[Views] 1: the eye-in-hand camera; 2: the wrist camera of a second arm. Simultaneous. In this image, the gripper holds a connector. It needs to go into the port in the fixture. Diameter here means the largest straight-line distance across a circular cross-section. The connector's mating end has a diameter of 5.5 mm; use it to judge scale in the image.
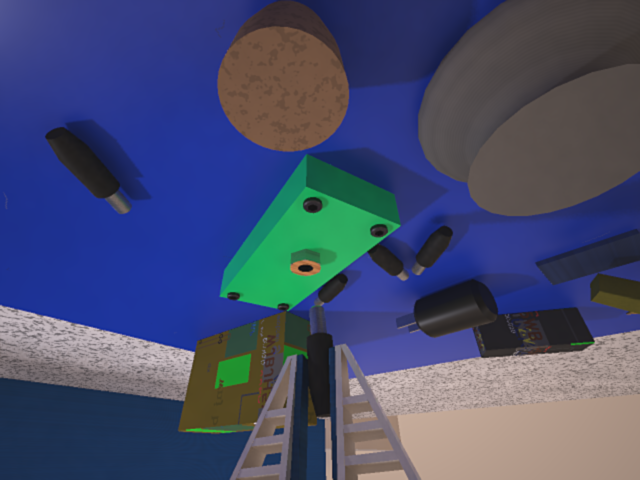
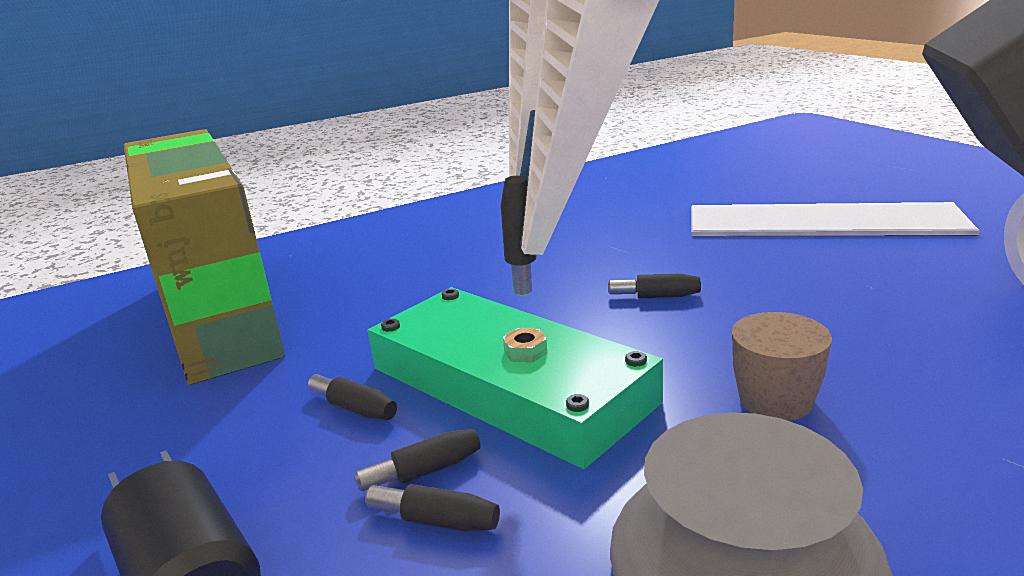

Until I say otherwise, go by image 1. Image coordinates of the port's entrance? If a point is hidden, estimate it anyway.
(305, 268)
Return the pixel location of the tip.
(316, 307)
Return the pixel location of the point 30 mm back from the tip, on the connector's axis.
(324, 400)
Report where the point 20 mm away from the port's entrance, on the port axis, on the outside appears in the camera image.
(304, 317)
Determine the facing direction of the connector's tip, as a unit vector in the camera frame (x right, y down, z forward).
[-0.08, -0.78, 0.62]
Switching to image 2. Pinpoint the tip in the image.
(522, 292)
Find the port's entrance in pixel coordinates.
(524, 337)
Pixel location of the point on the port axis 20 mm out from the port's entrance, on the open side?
(519, 276)
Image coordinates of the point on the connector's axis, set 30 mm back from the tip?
(516, 193)
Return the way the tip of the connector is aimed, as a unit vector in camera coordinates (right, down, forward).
[0.06, 0.87, 0.50]
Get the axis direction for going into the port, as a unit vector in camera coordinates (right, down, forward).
[0.08, 0.90, 0.43]
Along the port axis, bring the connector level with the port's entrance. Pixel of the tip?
(527, 345)
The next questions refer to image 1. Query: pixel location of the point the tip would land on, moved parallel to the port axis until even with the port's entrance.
(316, 266)
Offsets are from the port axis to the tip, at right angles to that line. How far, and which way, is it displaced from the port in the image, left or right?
4 mm right
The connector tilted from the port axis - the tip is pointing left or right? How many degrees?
Left, 4.1°
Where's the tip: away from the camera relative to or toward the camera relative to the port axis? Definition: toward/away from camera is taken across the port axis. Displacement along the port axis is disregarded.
Toward
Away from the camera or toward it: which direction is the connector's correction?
Away from the camera.
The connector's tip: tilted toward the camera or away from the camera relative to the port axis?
Away
